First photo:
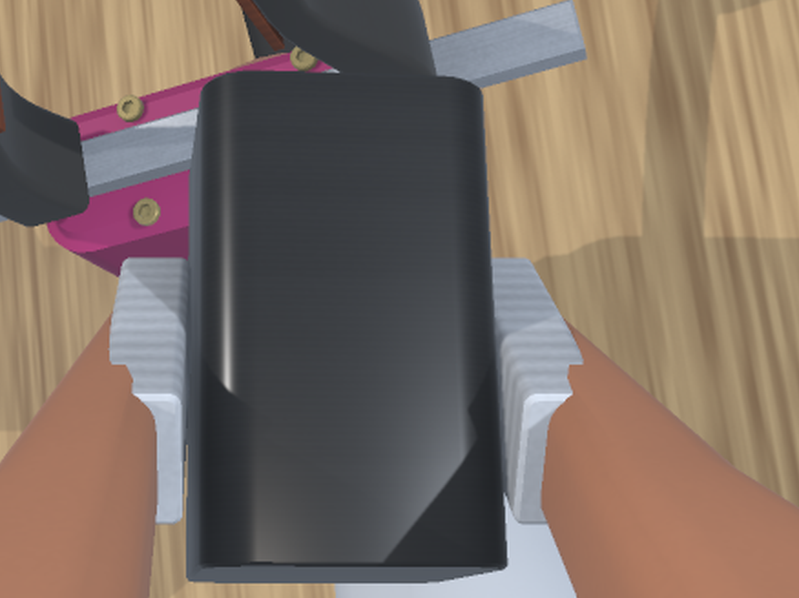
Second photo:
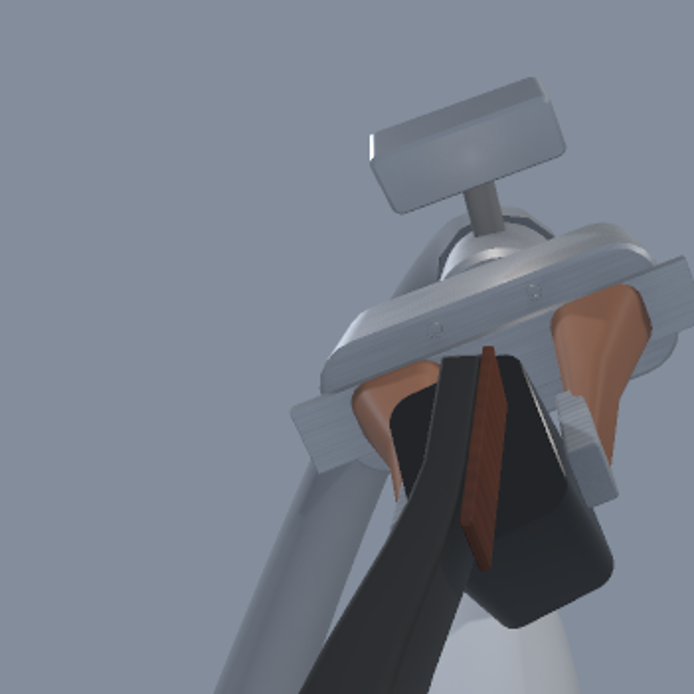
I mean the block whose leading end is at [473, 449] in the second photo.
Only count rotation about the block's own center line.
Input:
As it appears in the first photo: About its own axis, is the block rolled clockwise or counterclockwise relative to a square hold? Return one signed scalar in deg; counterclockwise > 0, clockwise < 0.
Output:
-4
